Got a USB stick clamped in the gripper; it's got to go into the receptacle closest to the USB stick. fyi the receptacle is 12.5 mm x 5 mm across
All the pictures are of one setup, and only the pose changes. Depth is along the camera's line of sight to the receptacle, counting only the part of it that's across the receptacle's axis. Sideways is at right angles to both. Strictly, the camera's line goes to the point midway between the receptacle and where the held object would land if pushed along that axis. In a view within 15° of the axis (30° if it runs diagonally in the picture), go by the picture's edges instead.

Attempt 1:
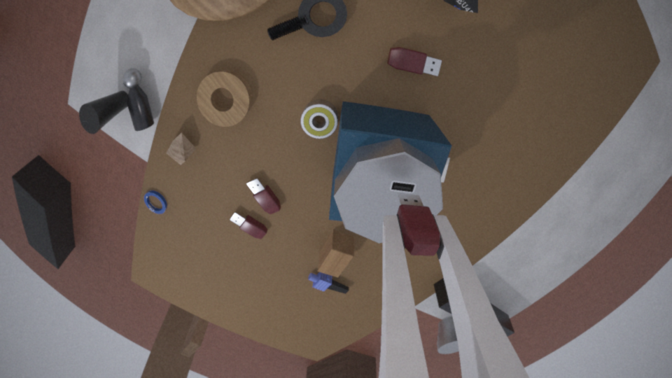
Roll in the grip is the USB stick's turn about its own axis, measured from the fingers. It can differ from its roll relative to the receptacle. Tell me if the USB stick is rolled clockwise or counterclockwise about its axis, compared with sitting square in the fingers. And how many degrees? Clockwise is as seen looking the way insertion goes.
8 deg clockwise

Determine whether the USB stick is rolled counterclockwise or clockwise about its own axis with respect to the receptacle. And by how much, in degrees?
0 deg
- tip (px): [407, 197]
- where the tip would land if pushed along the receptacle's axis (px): [403, 184]
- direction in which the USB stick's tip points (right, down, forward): [-0.01, -0.56, 0.83]

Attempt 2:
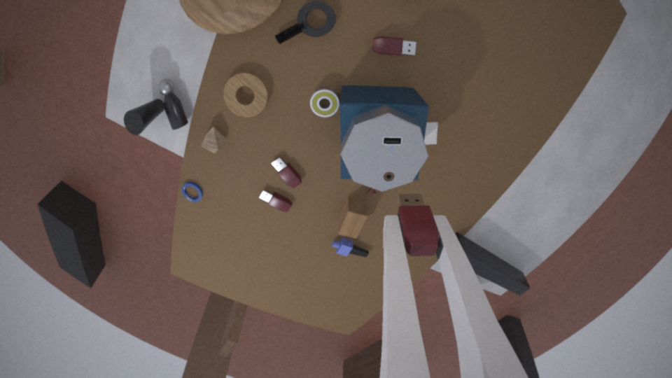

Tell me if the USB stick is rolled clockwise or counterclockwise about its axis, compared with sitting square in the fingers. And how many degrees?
0 deg

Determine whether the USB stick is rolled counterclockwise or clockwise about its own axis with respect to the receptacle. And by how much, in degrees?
0 deg
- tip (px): [409, 197]
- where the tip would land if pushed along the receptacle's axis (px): [392, 140]
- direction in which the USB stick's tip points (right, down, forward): [0.04, -0.57, 0.82]

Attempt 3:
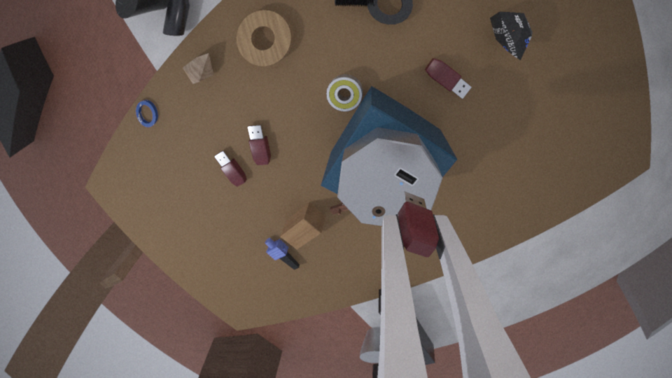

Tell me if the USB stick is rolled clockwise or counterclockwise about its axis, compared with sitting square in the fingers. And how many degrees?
20 deg clockwise

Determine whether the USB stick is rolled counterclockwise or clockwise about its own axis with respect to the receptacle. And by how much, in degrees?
9 deg counterclockwise
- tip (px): [412, 198]
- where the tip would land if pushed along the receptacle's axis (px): [407, 175]
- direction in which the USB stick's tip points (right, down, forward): [0.11, -0.54, 0.83]

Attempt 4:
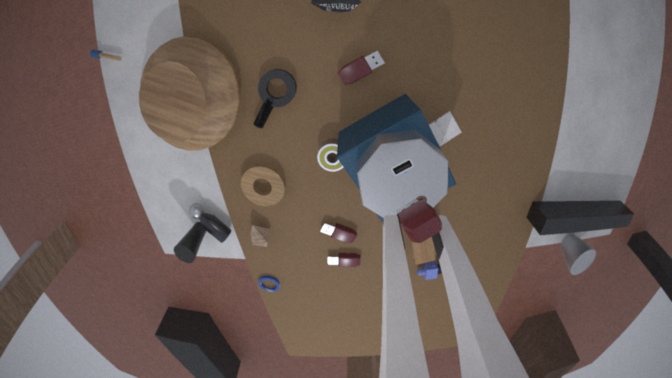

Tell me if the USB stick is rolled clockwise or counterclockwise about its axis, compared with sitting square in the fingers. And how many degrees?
32 deg counterclockwise

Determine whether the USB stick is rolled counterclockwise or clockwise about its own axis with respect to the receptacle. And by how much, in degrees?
1 deg clockwise
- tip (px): [407, 208]
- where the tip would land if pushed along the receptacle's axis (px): [396, 172]
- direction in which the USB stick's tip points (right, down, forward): [0.03, -0.18, 0.98]

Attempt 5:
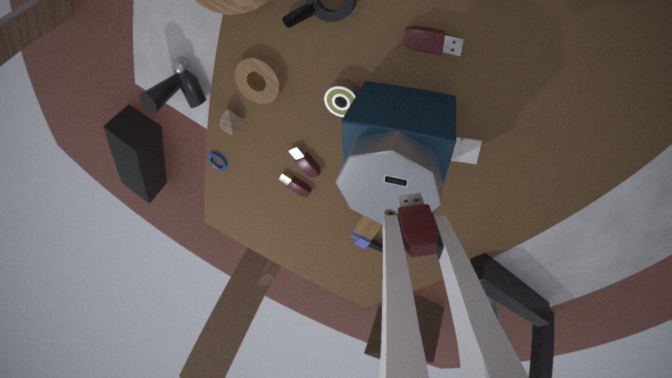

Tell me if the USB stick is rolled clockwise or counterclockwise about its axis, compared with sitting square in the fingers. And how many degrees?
8 deg counterclockwise

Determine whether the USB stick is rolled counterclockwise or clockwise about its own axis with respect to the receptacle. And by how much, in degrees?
8 deg counterclockwise
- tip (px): [409, 197]
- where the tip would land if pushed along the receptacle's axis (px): [413, 178]
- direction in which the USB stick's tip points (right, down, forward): [0.04, -0.57, 0.82]

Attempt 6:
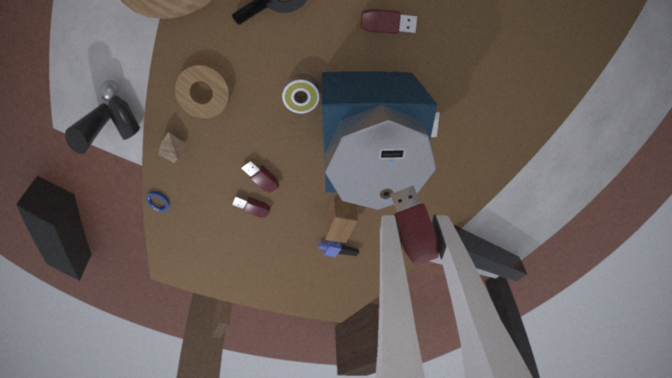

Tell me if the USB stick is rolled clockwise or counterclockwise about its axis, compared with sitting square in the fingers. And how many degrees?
23 deg counterclockwise

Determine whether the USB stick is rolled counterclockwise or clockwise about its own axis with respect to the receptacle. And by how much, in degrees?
24 deg counterclockwise
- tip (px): [402, 191]
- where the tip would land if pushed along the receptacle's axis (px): [393, 161]
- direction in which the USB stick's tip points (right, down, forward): [-0.16, -0.79, 0.59]

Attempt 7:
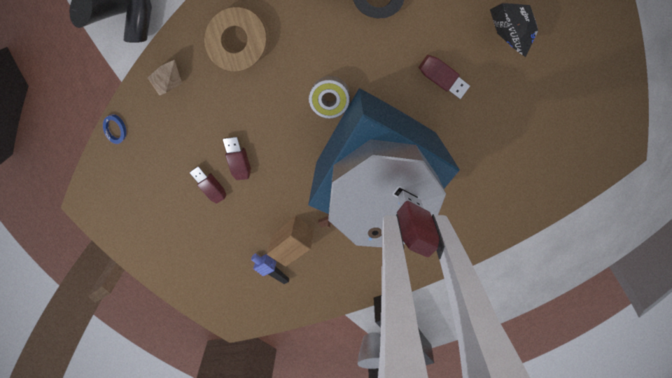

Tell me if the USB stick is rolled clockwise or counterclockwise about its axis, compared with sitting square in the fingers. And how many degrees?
29 deg clockwise

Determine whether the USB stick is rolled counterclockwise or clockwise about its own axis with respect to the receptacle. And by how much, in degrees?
0 deg
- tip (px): [409, 198]
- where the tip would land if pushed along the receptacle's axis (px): [408, 196]
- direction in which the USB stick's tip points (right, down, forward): [0.05, -0.53, 0.85]

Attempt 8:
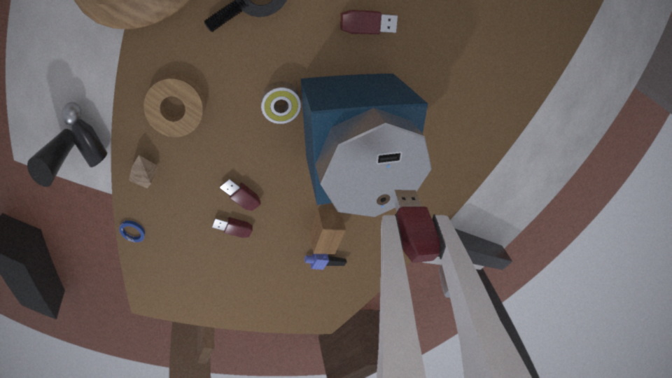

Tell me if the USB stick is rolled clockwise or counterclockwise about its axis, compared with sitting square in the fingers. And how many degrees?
12 deg clockwise

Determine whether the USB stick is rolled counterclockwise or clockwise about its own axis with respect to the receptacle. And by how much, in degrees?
9 deg clockwise
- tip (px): [403, 192]
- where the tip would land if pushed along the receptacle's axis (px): [390, 170]
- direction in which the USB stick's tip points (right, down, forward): [-0.13, -0.75, 0.64]
